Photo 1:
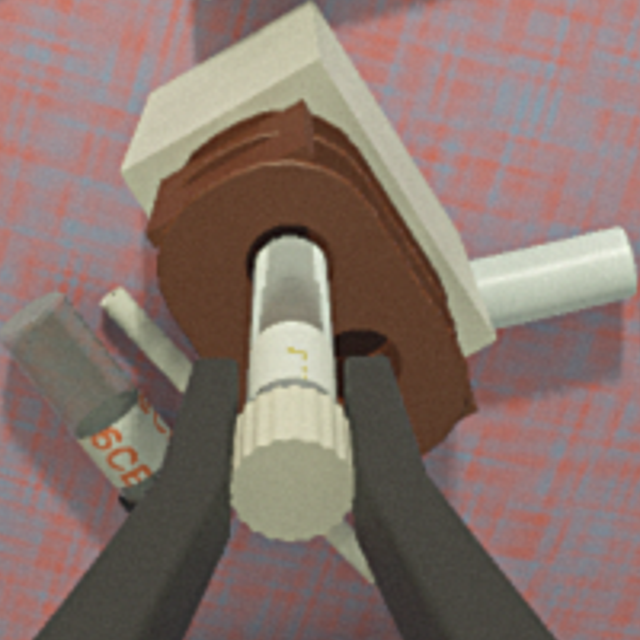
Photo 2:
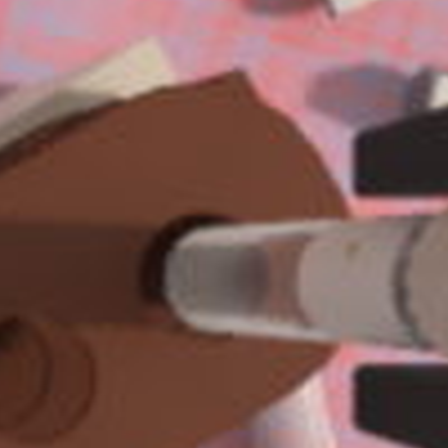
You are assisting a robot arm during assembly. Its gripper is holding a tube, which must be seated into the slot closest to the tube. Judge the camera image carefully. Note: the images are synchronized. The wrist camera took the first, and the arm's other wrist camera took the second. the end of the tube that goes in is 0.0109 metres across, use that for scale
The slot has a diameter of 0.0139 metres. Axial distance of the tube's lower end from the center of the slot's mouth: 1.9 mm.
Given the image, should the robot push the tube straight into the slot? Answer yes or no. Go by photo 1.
Yes. It's lined up and straight, so push it straight in.
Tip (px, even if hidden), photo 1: [290, 267]
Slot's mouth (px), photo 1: [290, 265]
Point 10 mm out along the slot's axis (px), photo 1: [290, 288]
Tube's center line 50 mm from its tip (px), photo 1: [291, 411]
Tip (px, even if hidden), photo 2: [213, 278]
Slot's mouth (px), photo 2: [203, 277]
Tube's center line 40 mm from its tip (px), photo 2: [391, 281]
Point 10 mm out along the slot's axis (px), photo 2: [239, 278]
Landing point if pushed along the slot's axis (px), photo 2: [206, 278]
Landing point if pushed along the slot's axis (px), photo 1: [290, 263]
